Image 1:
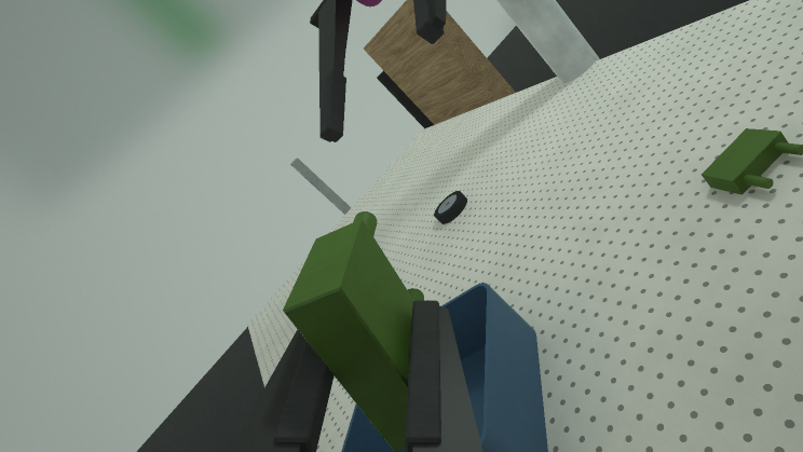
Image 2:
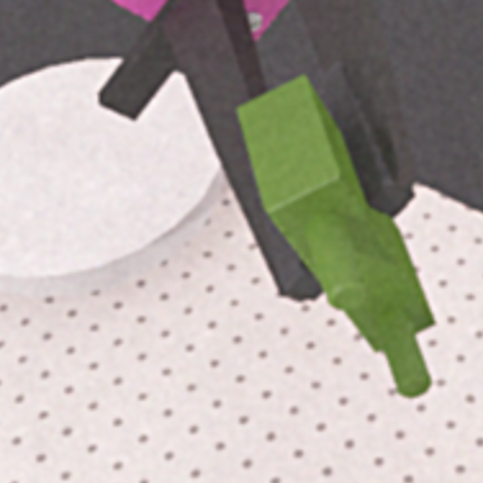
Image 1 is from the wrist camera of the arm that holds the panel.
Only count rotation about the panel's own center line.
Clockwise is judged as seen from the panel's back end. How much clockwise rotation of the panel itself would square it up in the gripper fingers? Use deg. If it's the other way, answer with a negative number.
26
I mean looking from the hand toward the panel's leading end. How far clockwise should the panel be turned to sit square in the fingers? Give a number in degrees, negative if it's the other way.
26
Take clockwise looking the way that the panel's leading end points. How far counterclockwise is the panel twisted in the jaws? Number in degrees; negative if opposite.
26
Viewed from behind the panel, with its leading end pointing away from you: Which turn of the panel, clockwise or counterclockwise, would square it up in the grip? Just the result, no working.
clockwise
